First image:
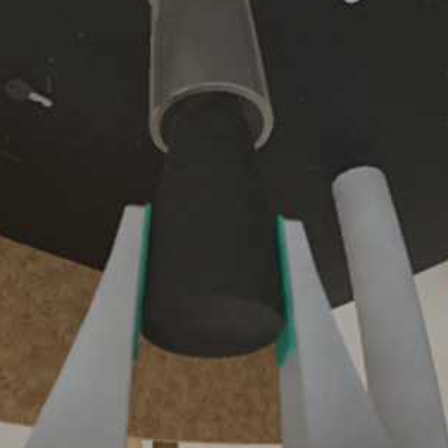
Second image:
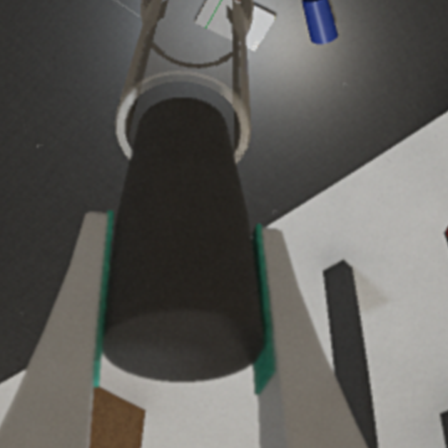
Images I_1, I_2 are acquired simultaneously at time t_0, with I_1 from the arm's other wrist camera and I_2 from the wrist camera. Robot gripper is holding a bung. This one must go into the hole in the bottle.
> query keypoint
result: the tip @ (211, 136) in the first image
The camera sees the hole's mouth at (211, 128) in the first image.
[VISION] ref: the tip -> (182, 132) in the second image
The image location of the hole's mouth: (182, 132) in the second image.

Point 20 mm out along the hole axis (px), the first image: (220, 220)
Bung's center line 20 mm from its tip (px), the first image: (211, 221)
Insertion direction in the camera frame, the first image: [-0.07, -0.83, 0.55]
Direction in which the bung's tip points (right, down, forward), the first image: [0.00, -0.76, 0.65]
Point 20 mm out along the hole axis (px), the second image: (172, 214)
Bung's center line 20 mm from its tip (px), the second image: (182, 227)
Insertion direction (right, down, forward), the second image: [0.07, -0.68, 0.73]
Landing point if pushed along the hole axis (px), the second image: (182, 127)
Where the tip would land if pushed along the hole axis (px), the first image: (211, 131)
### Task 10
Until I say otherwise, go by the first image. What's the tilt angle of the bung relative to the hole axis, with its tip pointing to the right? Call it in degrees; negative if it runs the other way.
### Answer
4
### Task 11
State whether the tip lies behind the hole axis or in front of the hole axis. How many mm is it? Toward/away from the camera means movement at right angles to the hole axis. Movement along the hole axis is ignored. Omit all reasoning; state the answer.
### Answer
1 mm behind
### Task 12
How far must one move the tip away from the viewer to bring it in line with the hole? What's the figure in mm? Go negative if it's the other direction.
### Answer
-1
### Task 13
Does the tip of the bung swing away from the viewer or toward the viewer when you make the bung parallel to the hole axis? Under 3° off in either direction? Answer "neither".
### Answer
Toward
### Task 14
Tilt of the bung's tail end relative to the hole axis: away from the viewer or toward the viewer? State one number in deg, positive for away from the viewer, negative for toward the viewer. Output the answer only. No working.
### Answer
-7
